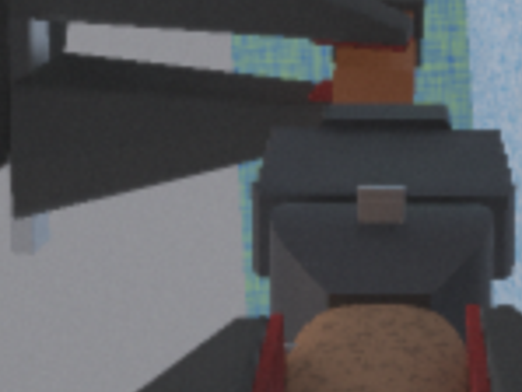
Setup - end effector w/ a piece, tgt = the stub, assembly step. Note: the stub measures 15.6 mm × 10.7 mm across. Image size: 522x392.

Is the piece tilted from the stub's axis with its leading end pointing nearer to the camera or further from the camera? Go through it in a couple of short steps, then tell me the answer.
If it were straight, the piece would be seen about 20° from end-on
It's seen about 17° from end-on
Its tail end leans 20 - 17 = 3° nearer to the camera, so its leading end points further from the camera
Answer: Further
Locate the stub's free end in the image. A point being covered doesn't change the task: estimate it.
(373, 96)
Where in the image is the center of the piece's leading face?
(386, 148)
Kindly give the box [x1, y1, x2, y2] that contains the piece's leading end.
[324, 102, 449, 194]
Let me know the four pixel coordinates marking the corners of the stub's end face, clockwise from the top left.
(333, 67), (415, 71), (412, 124), (331, 120)
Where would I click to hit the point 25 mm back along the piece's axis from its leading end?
(384, 197)
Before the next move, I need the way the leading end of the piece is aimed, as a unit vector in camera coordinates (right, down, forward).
[0.00, -0.17, 0.99]
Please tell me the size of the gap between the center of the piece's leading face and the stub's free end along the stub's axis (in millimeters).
29.4
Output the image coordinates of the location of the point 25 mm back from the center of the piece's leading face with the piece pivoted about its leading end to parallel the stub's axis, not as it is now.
(384, 205)
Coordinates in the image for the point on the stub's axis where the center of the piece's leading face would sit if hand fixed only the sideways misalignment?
(369, 147)
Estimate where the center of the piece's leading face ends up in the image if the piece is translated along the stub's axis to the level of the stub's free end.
(388, 97)
